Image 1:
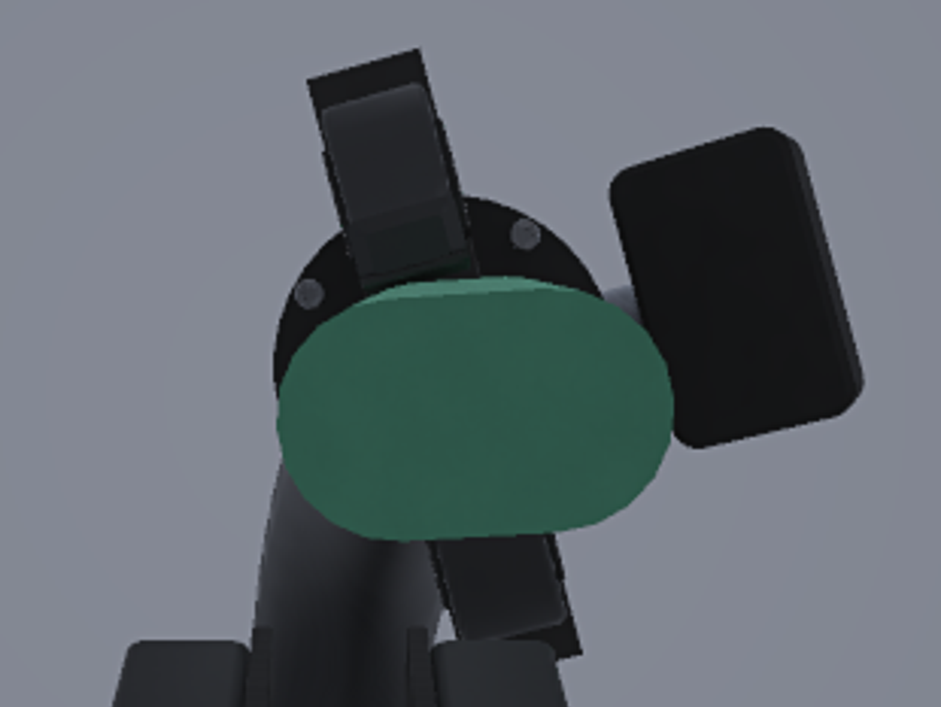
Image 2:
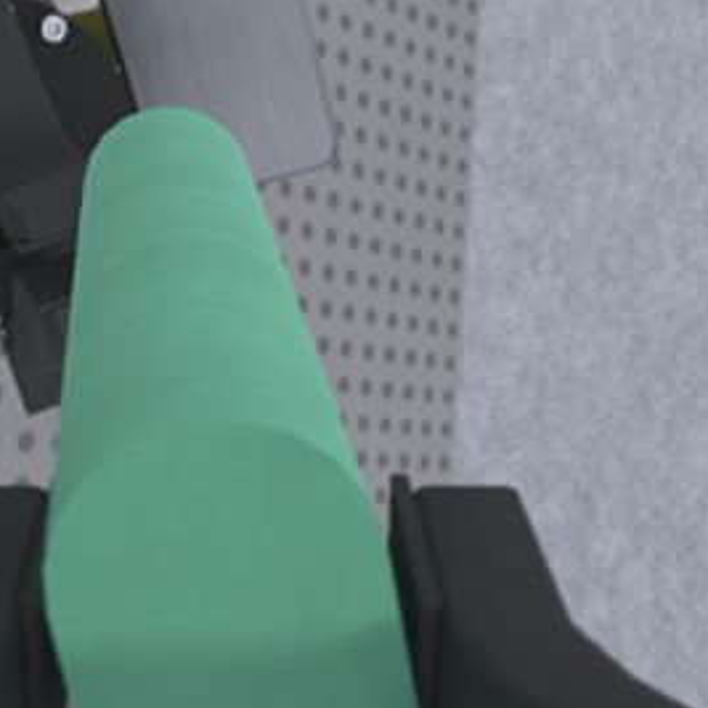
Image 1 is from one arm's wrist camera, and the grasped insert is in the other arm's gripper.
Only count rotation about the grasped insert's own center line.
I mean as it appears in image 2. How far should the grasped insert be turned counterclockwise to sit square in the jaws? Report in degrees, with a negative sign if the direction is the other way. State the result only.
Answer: -11

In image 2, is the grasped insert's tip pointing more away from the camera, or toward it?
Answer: Away
